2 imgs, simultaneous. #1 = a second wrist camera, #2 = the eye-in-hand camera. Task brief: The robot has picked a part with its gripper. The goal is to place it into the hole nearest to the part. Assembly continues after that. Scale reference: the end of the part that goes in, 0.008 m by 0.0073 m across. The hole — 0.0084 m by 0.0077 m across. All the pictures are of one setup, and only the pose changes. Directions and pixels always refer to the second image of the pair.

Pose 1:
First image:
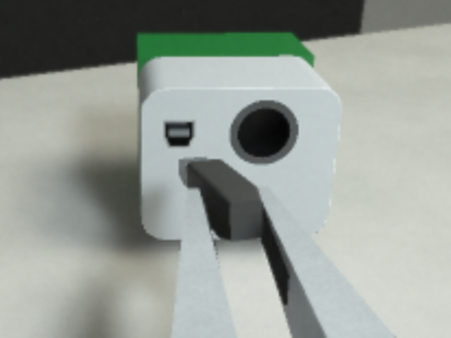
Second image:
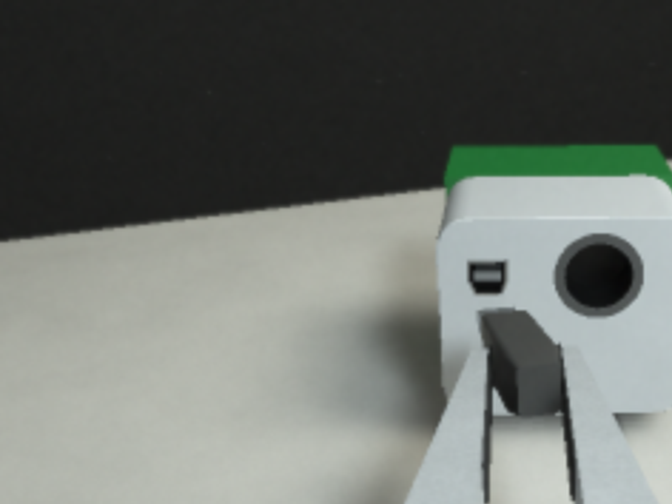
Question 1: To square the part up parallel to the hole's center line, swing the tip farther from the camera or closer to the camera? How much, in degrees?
closer, 10°
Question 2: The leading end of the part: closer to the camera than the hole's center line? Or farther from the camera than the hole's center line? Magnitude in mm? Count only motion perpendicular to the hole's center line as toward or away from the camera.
farther, 2.2 mm
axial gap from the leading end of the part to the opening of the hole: 21.6 mm

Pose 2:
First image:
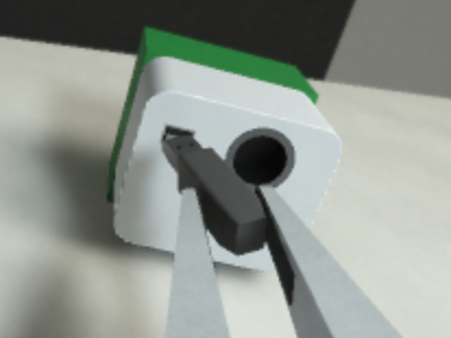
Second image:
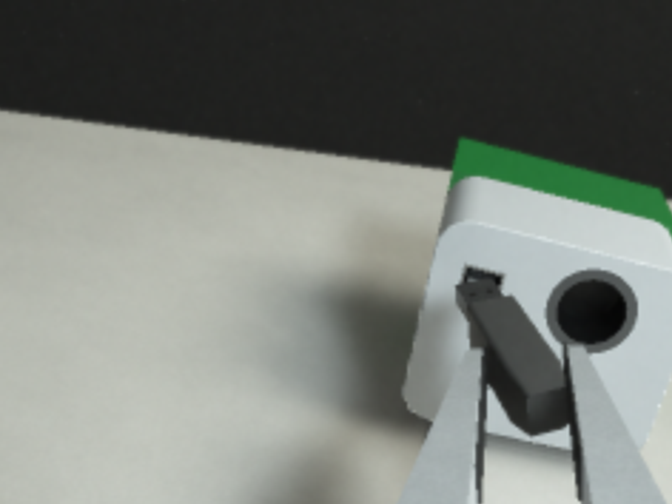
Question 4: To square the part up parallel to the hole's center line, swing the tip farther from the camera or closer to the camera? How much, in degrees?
farther, 4°
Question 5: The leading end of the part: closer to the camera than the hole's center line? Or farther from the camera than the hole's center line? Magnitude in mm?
closer, 3.6 mm
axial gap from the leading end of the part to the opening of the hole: 14.0 mm

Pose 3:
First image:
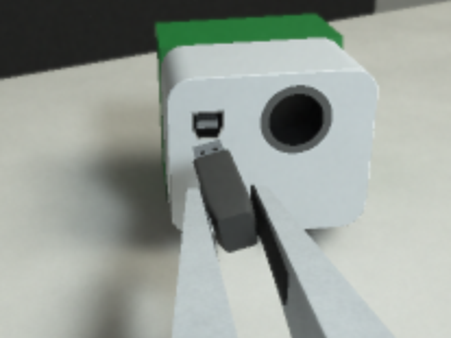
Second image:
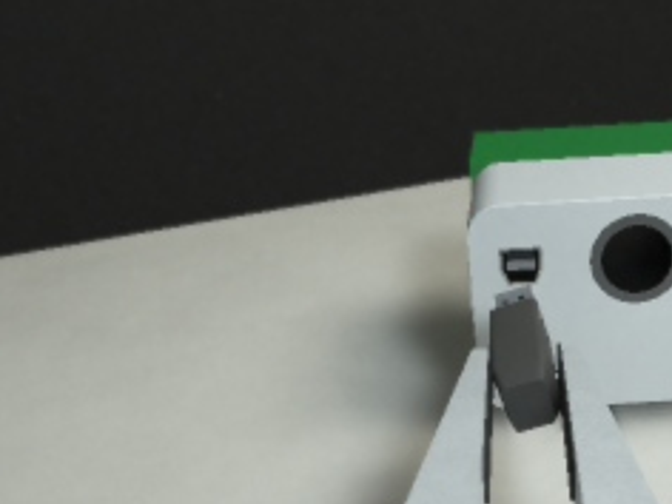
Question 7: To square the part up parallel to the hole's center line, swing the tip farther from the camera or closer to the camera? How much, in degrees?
0°
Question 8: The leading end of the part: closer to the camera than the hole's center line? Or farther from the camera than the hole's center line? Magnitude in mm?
farther, 3.3 mm
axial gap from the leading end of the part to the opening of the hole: 13.6 mm

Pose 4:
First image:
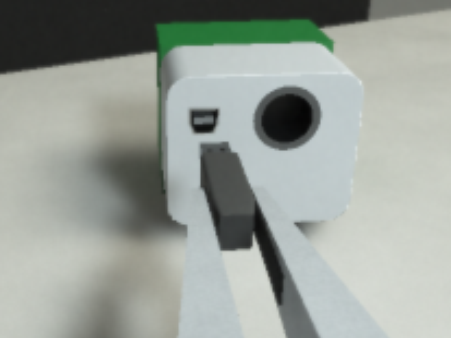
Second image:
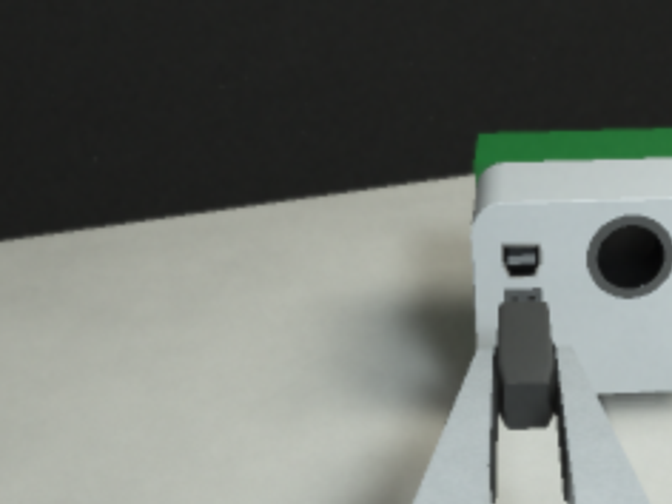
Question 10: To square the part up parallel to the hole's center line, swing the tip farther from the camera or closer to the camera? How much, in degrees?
0°
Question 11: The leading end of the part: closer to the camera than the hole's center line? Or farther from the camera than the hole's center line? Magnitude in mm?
0.0 mm
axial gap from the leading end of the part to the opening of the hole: 25.7 mm

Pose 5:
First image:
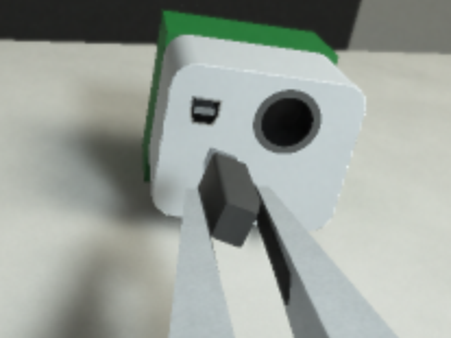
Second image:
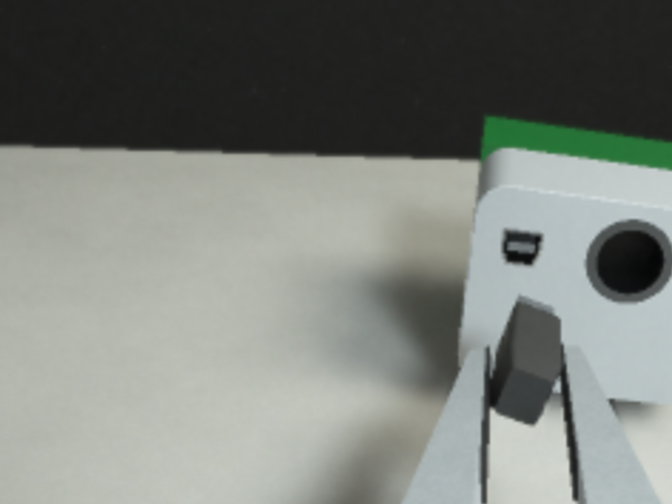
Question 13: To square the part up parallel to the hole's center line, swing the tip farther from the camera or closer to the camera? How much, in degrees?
closer, 6°
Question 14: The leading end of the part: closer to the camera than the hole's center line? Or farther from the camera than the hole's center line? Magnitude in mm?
farther, 6.7 mm
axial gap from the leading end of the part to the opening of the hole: 23.9 mm
